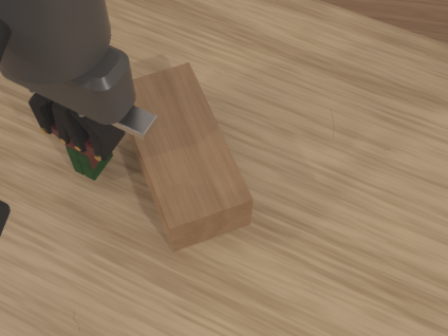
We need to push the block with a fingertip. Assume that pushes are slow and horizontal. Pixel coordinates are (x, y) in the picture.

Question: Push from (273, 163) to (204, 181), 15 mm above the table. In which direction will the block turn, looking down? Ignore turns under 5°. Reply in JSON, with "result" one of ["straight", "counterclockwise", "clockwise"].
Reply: {"result": "clockwise"}
